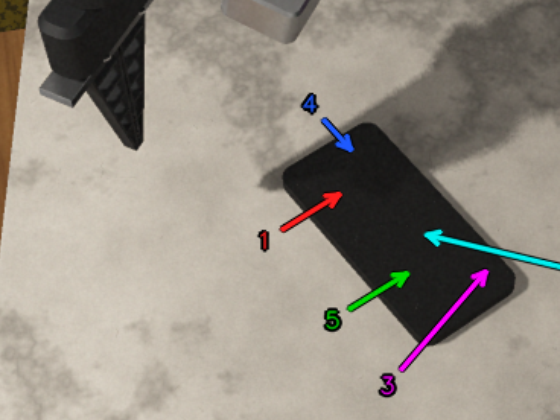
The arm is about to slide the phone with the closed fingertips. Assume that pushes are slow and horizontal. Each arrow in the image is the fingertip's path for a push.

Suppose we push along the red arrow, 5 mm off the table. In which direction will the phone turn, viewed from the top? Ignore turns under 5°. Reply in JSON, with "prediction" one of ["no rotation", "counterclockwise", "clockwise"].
{"prediction": "clockwise"}
